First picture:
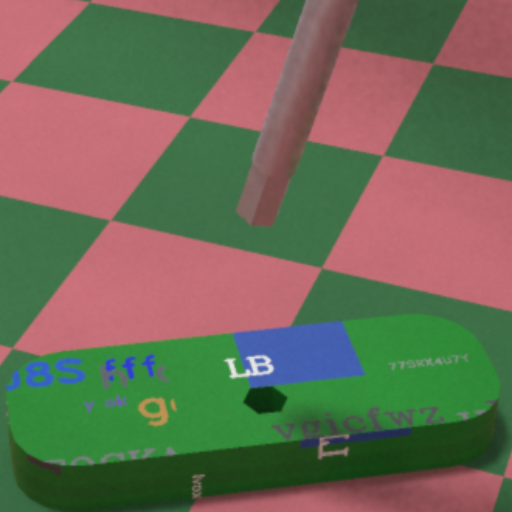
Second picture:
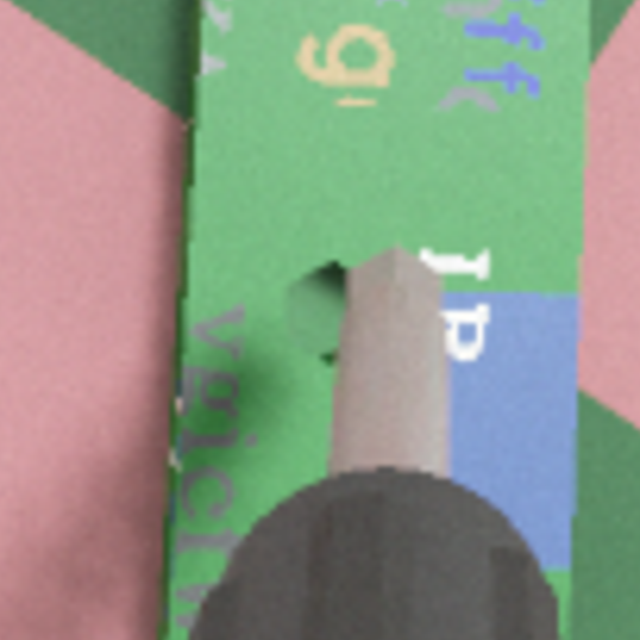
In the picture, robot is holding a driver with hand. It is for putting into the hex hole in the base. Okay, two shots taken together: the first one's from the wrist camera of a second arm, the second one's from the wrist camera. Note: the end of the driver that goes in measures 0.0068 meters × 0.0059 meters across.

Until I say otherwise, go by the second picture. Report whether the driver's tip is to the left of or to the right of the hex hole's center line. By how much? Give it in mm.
right, 0.2 mm
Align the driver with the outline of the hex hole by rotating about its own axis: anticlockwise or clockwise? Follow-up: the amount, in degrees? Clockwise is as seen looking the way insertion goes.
clockwise, 1 deg
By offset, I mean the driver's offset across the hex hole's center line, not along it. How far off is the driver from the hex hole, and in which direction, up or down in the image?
2.7 mm up
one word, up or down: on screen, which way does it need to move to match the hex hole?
down
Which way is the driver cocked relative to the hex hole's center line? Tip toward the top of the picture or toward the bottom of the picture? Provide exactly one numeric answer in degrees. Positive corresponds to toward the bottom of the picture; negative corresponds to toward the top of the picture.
-12
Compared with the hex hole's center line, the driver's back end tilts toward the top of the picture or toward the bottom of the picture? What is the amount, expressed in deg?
down, 12 deg
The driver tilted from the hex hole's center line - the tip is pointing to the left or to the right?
right
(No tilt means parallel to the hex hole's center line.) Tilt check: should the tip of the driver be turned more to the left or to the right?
left
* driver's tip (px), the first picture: (256, 215)
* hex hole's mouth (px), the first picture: (265, 399)
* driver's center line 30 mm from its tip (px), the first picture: (313, 52)
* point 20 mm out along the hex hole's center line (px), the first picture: (269, 303)
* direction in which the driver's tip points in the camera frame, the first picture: [-0.23, 0.77, 0.60]
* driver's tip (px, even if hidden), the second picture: (394, 294)
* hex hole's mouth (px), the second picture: (330, 312)
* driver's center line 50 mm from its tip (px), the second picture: (385, 539)
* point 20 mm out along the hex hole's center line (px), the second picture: (361, 325)
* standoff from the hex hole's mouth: 37.0 mm
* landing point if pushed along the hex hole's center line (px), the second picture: (334, 275)
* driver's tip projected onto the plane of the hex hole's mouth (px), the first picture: (249, 401)
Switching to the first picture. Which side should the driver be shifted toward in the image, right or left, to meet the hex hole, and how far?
Right, 2.7 mm
